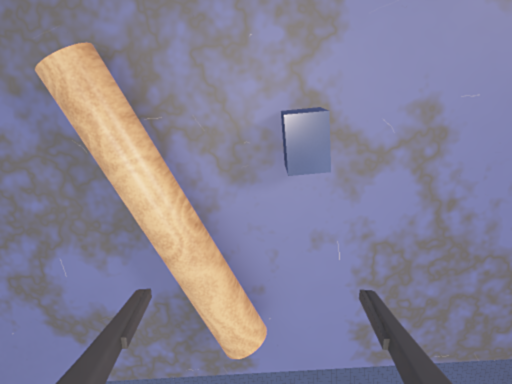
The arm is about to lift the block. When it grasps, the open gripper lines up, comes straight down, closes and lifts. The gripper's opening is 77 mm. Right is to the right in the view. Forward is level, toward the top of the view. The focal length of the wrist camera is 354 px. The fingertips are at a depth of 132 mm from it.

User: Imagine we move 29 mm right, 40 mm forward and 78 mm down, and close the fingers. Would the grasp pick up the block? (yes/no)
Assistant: no
